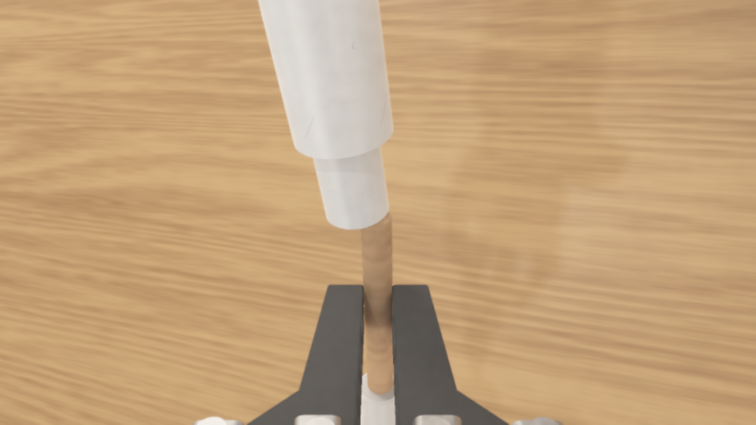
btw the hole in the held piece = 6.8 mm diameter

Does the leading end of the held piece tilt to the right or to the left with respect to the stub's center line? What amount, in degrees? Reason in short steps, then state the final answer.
Leading end at (357, 211)
30 mm back along its center line: (329, 55)
If it were straight, that would be at (350, 49)
The difference has a component of 20.6 px to the left
At about 6.34 px/mm, that's 20.6 / 6.34 = 3.2 mm
Its tail end leans asin(3.2 / 30) = 6° that way, so its leading end points to the right
Final answer: 6° right
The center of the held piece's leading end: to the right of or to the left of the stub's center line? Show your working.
Leading end at (357, 211), stub at (376, 214)
Gap along the axis ≈ 2.3 mm
Pushed straight on, it lands at (358, 221)
Its miss has a component of 18.2 px to the left
Scale that way ≈ 5.13 px/mm
Offset = 18.2 / 5.13 = 3.5 mm
Final answer: left
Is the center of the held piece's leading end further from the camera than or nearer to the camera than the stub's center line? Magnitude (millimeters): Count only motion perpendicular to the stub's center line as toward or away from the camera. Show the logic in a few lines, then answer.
Leading end at (357, 211), stub at (376, 214)
Gap along the axis ≈ 2.3 mm
Pushed straight on, it lands at (358, 221)
Its miss has a component of 6.0 px nearer to the camera
Scale that way ≈ 2.63 px/mm
Offset = 6.0 / 2.63 = 2.3 mm
Final answer: 2.3 mm nearer
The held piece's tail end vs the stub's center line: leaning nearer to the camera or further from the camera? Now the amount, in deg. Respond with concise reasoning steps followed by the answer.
Leading end at (357, 211)
30 mm back along its center line: (329, 55)
If it were straight, that would be at (350, 49)
The difference has a component of 3.5 px nearer to the camera
At about 1.42 px/mm, that's 3.5 / 1.42 = 2.5 mm
Its tail end leans asin(2.5 / 30) = 5° that way, so its leading end points further from the camera
Final answer: 5° nearer
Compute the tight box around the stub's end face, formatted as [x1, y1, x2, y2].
[362, 208, 389, 221]
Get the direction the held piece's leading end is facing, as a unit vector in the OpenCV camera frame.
[0.12, 0.81, 0.57]
